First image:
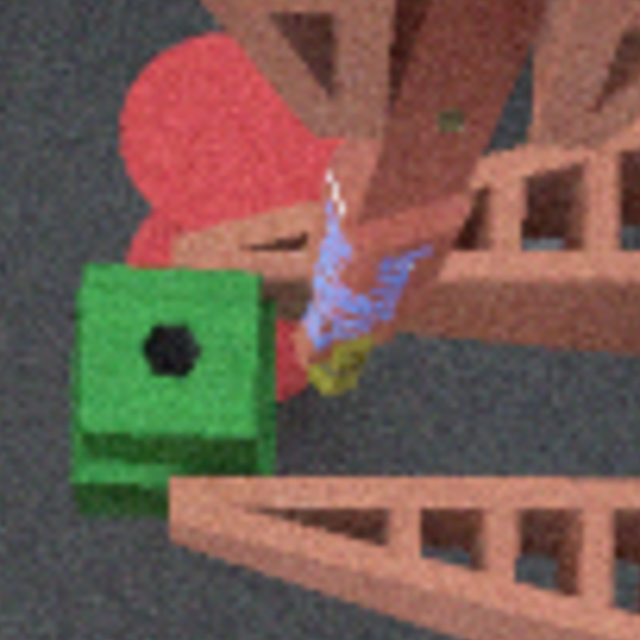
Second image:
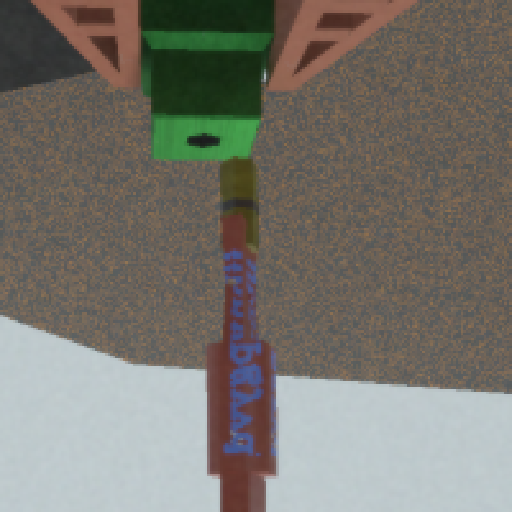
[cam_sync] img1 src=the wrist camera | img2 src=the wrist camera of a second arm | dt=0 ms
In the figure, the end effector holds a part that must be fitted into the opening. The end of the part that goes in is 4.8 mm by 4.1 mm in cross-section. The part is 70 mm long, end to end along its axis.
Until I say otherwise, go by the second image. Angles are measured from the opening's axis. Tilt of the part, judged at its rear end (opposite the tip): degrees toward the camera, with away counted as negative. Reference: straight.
4°
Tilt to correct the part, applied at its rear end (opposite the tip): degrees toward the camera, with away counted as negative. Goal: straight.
-4°
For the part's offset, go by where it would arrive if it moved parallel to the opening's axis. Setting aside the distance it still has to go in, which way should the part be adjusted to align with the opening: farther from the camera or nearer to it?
Farther
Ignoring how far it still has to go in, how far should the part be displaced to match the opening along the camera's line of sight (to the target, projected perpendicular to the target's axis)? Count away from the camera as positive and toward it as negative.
+13.3 mm
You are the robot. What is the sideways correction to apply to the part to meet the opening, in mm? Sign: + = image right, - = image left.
-4.7 mm
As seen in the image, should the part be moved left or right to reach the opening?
Left
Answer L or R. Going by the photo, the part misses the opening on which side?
R
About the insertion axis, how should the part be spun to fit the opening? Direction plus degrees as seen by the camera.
CW 21°
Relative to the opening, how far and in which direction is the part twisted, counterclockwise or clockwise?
It's twisted 21° counterclockwise.
